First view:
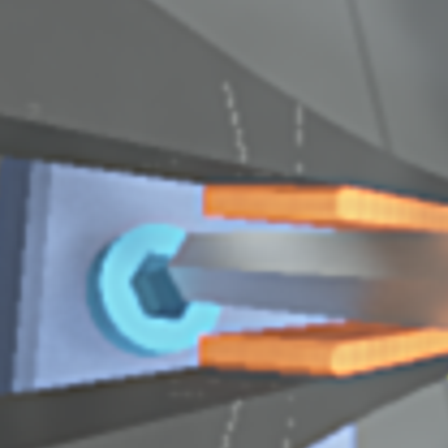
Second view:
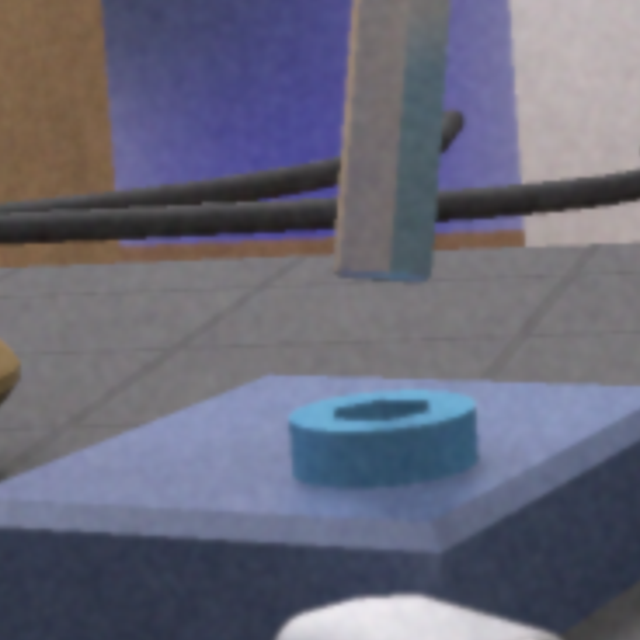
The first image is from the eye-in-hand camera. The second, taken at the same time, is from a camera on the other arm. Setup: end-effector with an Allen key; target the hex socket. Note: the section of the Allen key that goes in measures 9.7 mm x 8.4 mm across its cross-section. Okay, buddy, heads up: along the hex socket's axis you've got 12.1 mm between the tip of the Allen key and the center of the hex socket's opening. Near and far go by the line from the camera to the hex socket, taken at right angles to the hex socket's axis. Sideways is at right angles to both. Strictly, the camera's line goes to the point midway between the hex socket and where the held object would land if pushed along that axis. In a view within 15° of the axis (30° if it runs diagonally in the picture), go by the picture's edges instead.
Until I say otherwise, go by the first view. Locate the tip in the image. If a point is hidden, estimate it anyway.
[202, 267]
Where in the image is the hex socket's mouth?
[164, 287]
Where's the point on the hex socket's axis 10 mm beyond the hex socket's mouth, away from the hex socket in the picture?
[200, 271]
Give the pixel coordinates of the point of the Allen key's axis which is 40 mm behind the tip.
[386, 276]
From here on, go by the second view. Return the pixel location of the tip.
[381, 280]
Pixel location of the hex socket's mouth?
[382, 410]
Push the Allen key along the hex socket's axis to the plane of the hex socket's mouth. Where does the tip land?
[390, 410]
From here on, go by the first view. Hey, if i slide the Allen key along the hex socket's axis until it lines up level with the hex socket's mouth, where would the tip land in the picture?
[158, 286]
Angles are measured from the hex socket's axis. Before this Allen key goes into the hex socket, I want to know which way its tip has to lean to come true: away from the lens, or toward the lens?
Toward the lens
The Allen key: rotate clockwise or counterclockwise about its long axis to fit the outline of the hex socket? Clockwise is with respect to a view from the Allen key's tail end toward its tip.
Clockwise
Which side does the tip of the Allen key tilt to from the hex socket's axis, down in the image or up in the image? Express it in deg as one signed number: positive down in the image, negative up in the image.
-11
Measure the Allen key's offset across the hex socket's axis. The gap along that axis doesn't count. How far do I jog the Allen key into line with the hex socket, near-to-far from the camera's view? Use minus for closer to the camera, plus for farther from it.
+1 mm
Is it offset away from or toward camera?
Toward
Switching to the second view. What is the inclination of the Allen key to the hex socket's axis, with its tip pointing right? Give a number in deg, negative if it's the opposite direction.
-8
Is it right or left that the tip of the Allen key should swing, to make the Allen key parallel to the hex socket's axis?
Right
